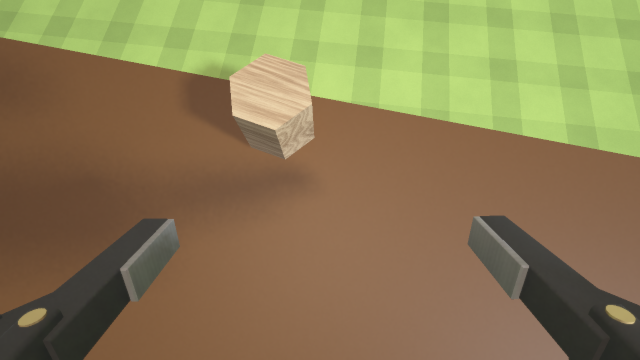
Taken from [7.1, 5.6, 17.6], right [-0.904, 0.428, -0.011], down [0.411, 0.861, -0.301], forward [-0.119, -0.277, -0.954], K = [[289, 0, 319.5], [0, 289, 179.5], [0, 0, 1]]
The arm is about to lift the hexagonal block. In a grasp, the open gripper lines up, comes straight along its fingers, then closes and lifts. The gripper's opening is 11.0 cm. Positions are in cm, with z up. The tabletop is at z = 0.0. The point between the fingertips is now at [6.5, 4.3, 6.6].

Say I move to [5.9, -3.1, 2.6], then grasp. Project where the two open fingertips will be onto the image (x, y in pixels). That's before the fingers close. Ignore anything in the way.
[182, 120] and [371, 118]

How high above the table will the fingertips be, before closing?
2.6 cm

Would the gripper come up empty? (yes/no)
no

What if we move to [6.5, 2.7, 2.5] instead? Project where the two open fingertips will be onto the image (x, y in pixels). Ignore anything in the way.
[205, 213] and [414, 211]

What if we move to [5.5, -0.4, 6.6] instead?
[167, 122] and [426, 119]
